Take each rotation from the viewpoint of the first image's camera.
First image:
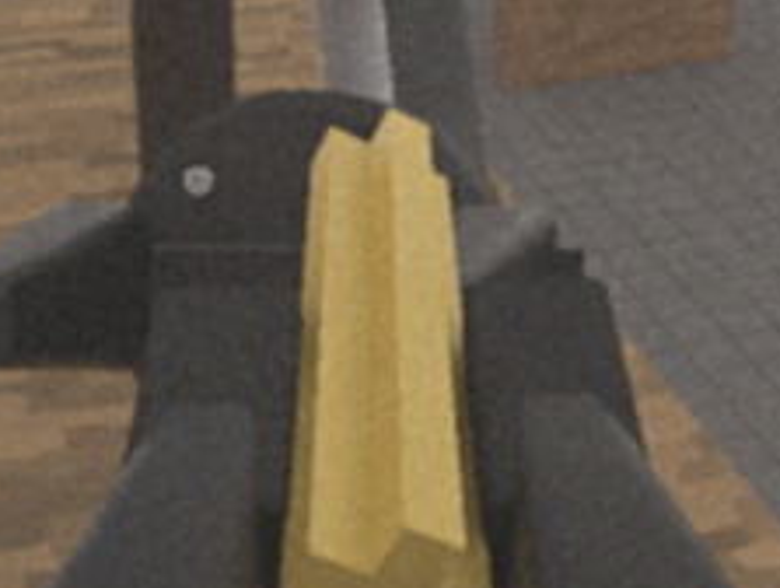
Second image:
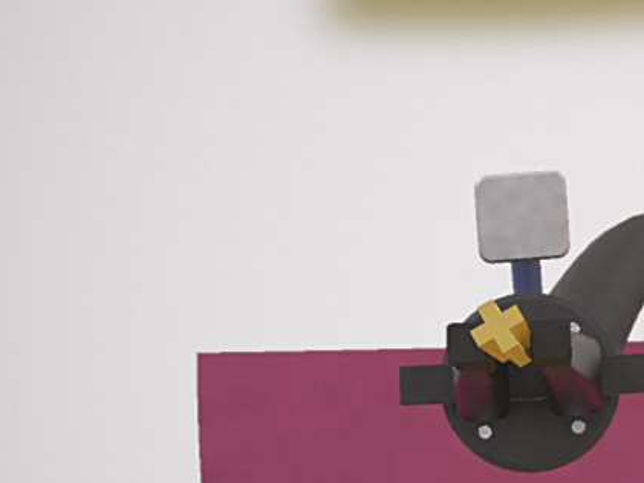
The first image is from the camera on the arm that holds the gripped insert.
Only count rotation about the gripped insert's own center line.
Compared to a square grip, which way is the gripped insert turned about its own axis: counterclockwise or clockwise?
Clockwise
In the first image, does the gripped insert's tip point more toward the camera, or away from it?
Away
